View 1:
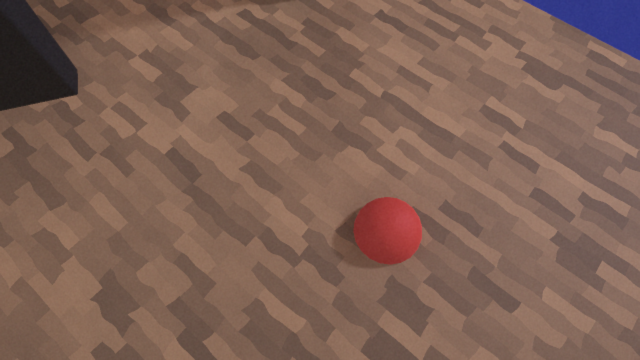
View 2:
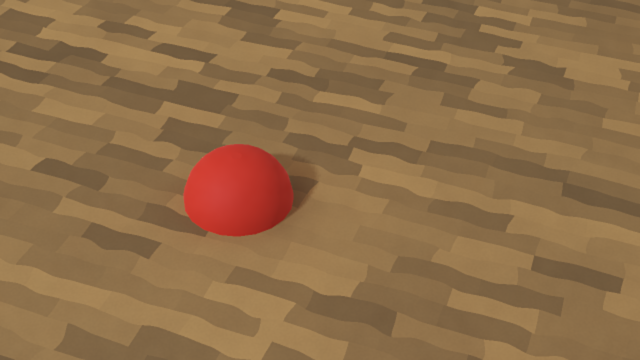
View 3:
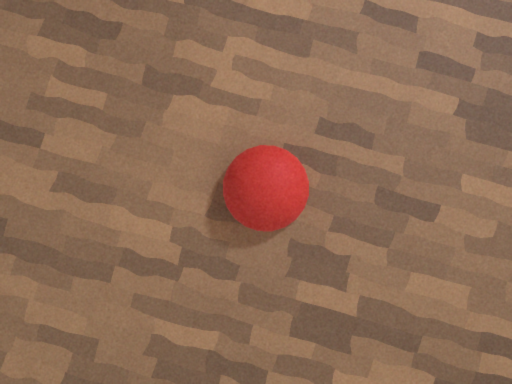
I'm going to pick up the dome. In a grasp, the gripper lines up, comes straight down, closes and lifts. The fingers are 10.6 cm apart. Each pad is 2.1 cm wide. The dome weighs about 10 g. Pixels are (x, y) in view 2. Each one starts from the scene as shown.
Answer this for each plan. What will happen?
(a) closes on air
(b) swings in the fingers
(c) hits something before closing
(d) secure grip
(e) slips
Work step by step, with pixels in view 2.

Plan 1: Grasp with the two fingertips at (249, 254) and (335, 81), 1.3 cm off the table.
Way in: clear.
The fingers overlap it by 0.6 cm from their tips.
They meet a corner or a slope.
That's too steep for friction to hold.
Answer: e

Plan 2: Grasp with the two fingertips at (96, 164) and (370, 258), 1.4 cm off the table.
Way in: clear.
The fingers overlap it by 0.3 cm from their tips.
They meet a corner or a slope.
That's too steep for friction to hold.
Answer: e
